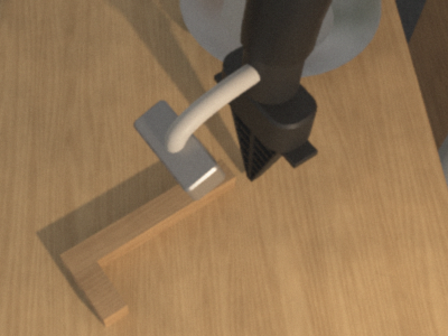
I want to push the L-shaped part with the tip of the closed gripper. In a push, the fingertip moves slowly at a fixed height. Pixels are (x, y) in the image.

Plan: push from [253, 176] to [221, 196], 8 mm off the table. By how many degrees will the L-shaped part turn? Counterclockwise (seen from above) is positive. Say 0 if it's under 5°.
0
